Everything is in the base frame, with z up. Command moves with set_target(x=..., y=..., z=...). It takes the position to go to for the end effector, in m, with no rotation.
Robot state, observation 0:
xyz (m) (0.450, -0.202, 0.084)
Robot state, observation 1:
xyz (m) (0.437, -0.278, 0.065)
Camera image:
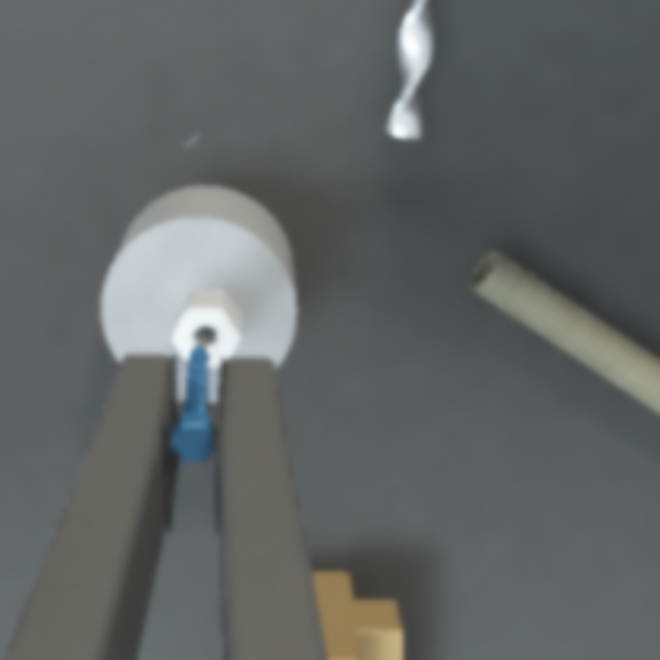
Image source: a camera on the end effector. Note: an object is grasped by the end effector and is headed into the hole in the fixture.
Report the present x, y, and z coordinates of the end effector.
(0.437, -0.278, 0.065)
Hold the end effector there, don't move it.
set_target(x=0.437, y=-0.278, z=0.065)
